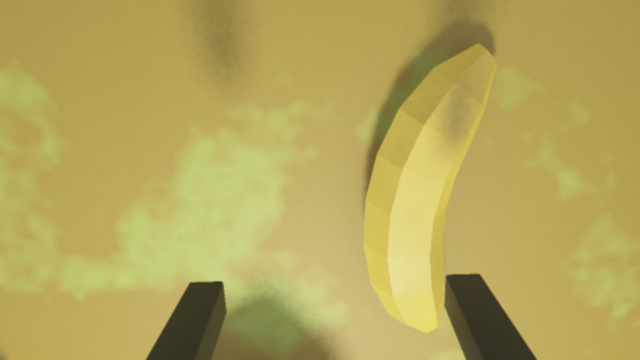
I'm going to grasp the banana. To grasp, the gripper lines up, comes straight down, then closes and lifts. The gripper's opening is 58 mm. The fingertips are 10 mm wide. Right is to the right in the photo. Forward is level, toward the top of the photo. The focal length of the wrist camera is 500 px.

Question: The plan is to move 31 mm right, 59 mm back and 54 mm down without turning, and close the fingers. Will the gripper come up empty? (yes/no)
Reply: yes

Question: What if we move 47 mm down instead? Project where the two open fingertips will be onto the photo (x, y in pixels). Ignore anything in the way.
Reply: [250, 225] and [414, 220]

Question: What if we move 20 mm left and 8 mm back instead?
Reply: [154, 322] and [369, 317]

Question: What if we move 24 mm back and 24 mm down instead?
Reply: [242, 320] and [420, 315]

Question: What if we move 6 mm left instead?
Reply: [203, 297] and [423, 291]

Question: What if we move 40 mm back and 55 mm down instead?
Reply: [257, 310] and [404, 306]
